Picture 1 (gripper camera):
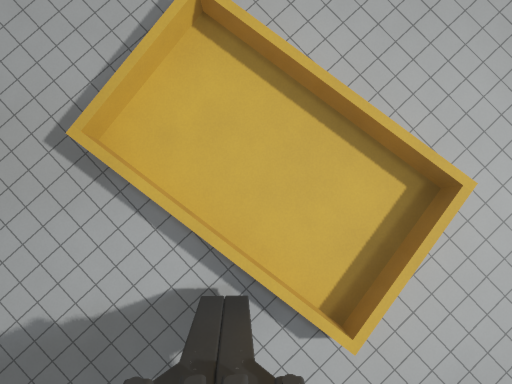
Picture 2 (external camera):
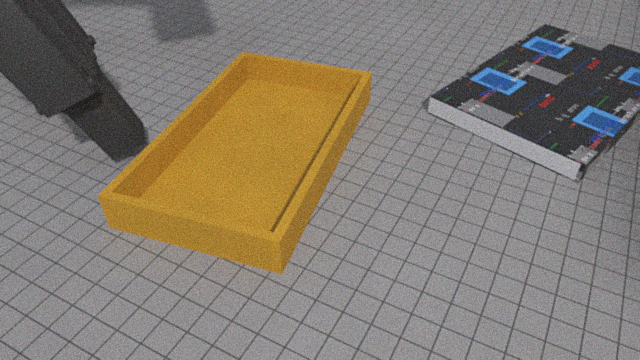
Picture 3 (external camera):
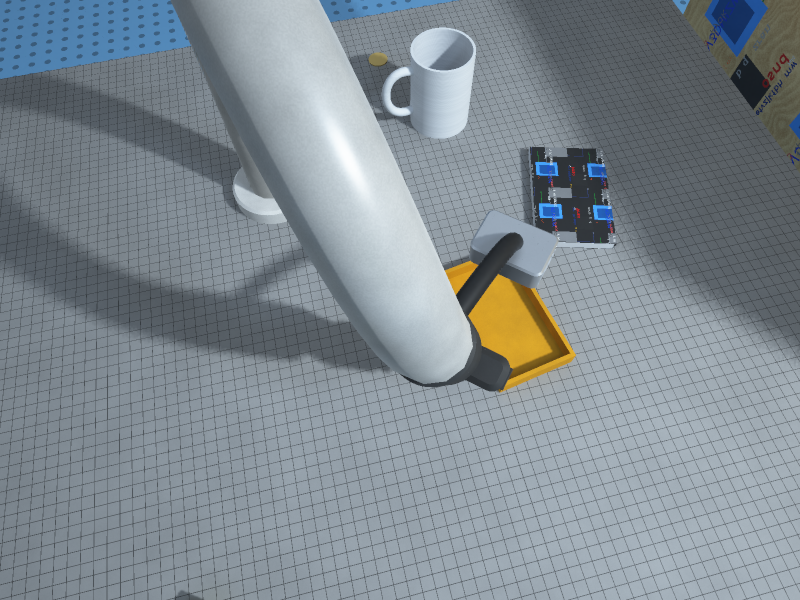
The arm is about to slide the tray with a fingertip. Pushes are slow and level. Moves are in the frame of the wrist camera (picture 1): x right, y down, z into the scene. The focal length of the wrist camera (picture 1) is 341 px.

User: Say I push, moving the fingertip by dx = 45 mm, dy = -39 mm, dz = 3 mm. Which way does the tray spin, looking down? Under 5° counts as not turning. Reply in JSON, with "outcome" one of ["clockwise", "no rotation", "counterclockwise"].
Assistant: {"outcome": "counterclockwise"}
